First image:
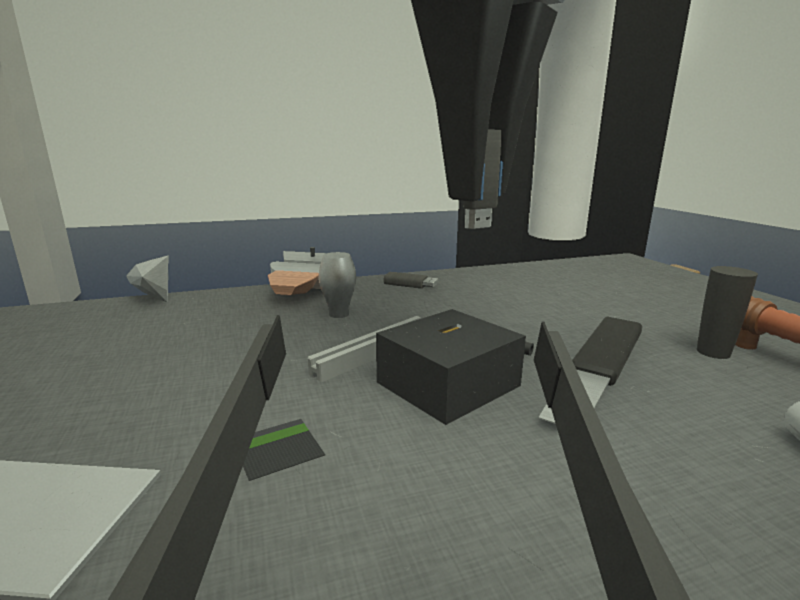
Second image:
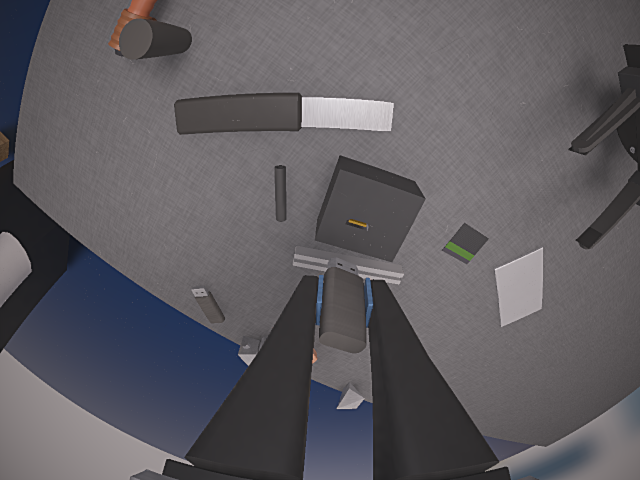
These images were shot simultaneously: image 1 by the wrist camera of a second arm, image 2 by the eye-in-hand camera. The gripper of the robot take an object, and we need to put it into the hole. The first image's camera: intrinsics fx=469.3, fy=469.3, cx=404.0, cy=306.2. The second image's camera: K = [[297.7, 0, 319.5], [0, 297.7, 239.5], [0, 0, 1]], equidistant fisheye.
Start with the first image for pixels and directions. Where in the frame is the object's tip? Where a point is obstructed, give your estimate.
(479, 227)

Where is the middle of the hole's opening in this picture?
(450, 328)

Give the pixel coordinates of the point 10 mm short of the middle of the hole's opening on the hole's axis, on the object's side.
(451, 309)

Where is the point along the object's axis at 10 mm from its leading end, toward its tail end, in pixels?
(480, 205)

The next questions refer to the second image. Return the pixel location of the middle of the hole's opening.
(357, 224)

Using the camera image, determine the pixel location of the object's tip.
(344, 264)

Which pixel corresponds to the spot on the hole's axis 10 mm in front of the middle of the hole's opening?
(358, 233)

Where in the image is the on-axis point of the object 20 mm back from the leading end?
(343, 296)

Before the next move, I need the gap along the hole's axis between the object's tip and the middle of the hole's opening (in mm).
50.0

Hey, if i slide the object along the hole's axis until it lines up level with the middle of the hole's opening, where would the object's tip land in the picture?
(342, 212)

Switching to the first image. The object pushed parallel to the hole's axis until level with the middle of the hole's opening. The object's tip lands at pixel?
(473, 325)

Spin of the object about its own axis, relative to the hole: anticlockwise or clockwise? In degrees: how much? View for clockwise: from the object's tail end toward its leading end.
7° clockwise

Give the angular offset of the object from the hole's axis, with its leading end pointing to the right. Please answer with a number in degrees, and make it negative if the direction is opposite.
+1

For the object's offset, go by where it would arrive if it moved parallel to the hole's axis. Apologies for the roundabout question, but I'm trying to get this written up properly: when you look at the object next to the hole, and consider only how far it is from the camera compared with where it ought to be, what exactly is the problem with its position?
It's too far from the camera
